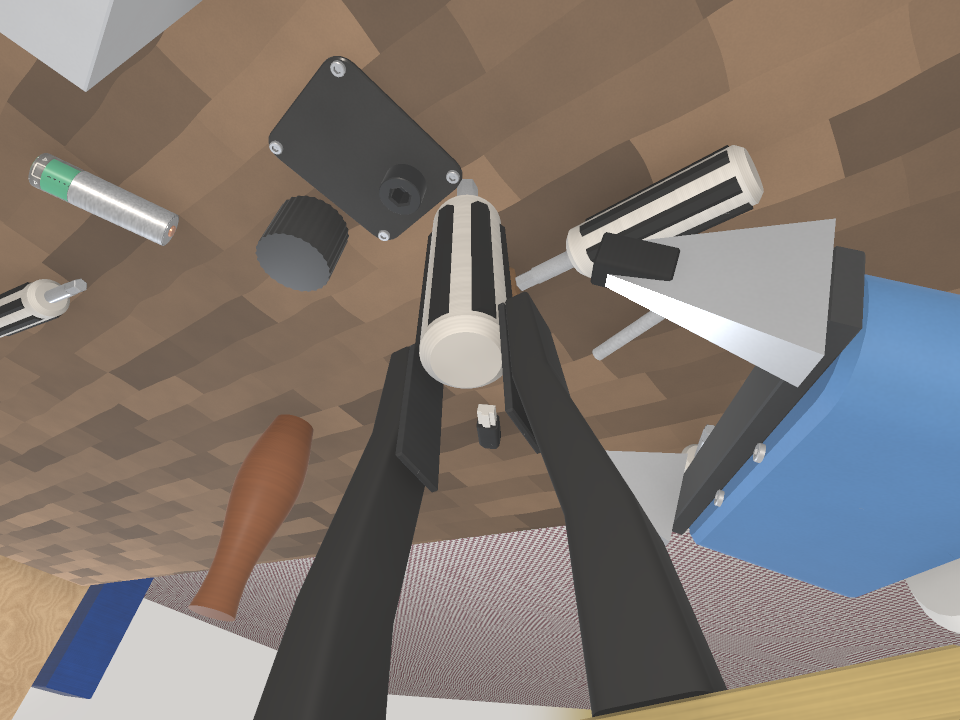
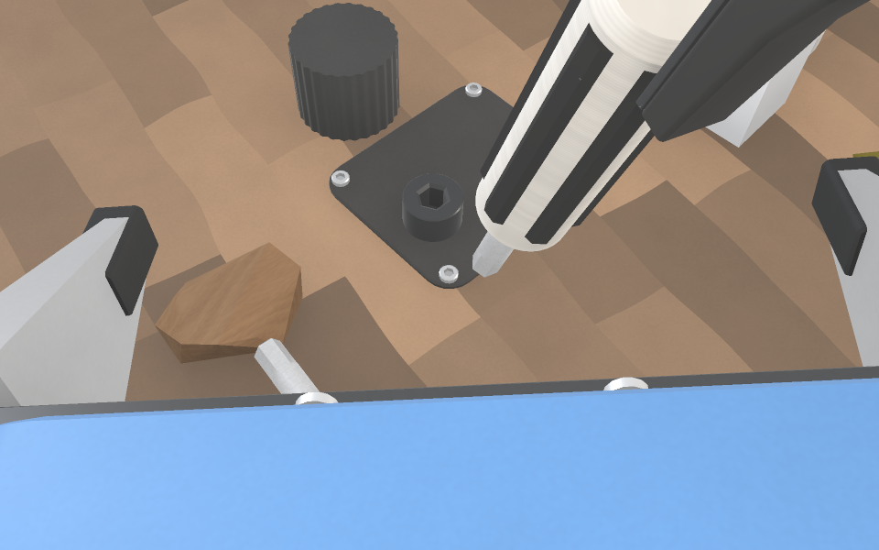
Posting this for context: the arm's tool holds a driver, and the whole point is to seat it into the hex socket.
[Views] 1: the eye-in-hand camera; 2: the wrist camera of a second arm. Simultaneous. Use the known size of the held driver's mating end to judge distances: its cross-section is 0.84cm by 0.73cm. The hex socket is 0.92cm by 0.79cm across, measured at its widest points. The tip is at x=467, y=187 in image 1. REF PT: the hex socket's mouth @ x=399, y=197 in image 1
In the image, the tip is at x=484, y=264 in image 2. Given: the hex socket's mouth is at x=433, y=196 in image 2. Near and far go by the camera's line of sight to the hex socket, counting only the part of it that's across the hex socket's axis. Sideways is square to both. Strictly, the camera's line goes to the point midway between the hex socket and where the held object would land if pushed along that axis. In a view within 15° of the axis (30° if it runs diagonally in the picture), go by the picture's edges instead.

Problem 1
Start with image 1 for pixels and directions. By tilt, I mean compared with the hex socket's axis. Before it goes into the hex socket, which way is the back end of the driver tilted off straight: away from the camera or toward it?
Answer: The back end is tilted 14° toward the camera.
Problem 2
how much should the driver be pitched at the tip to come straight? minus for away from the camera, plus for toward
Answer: +14°
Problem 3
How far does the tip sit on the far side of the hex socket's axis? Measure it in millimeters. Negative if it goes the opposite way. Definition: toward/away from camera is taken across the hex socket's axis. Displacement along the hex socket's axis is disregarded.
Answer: -26
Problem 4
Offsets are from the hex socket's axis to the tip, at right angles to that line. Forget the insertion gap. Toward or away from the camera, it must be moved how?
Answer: Away from the camera
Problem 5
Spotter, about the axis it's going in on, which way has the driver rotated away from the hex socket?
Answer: Clockwise
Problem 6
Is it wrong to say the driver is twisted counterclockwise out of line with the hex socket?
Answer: Yes
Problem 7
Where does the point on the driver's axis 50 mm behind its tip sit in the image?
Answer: x=467, y=245
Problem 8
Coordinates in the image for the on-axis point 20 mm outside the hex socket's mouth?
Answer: x=388, y=224
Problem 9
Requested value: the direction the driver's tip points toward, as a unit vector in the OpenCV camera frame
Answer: [0.00, -0.63, 0.78]
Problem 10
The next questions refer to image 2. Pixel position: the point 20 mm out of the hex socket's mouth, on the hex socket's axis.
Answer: x=434, y=153
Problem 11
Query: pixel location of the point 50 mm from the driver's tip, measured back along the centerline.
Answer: x=542, y=178
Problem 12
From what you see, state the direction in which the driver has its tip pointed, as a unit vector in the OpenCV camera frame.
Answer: [-0.22, 0.39, 0.90]
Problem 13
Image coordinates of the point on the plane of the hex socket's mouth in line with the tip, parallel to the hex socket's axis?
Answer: x=482, y=285
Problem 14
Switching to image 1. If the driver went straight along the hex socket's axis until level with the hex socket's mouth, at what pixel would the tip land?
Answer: x=471, y=172
